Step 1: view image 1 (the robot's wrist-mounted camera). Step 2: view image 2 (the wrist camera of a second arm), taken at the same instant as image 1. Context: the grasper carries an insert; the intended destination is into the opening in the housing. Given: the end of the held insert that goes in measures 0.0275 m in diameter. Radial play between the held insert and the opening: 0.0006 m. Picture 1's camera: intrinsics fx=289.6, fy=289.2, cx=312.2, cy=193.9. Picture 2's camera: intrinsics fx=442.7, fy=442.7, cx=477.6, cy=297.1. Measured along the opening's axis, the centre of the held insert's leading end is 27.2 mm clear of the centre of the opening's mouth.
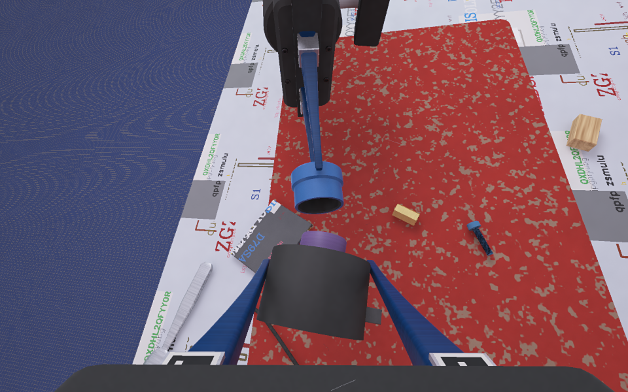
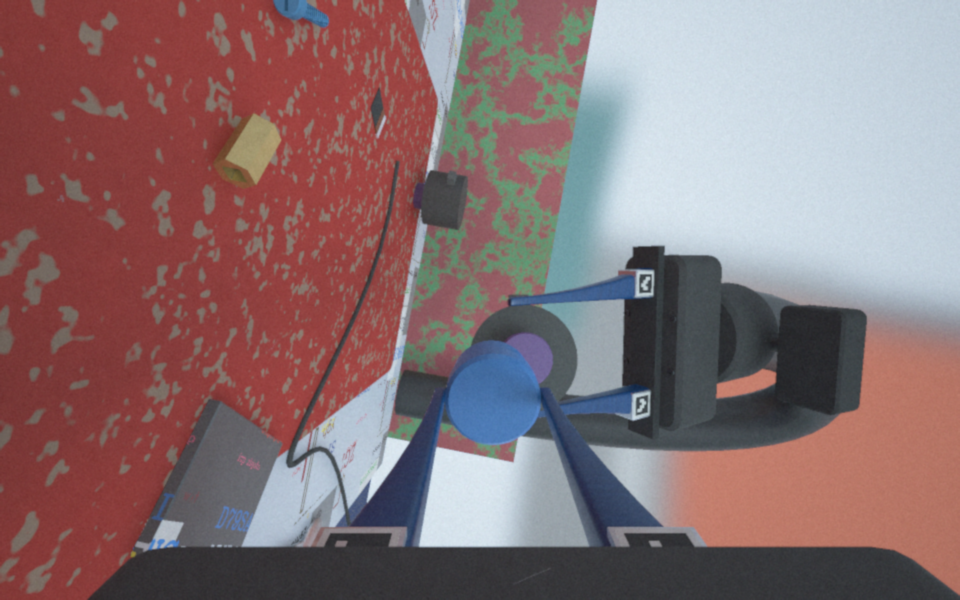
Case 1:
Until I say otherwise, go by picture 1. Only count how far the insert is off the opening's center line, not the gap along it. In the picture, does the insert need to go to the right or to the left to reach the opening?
It needs to go to the left.
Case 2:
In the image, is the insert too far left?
No
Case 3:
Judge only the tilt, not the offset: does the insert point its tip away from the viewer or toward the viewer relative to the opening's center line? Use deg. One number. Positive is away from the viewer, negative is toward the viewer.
+1
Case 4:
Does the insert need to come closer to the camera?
No.
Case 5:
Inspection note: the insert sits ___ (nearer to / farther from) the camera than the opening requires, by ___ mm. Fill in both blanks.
Nearer to, 18.3 mm
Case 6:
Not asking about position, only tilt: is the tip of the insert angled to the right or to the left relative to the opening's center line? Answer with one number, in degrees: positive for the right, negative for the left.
+15
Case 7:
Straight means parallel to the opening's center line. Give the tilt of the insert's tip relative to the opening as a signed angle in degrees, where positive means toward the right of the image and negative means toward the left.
+15°
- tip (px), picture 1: (324, 237)
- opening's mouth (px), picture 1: (319, 206)
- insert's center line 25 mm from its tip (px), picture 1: (317, 279)
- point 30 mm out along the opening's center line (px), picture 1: (323, 248)
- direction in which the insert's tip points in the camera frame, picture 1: [0.17, -0.91, 0.38]
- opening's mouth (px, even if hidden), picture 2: (491, 378)
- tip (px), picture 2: (525, 359)
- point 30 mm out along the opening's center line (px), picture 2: (489, 357)
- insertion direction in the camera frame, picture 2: [0.00, 0.17, -0.99]
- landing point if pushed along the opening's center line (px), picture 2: (532, 378)
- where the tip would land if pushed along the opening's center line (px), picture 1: (320, 196)
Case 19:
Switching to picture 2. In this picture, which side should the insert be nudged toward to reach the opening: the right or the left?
It should be nudged toward the left.
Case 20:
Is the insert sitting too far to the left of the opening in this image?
No
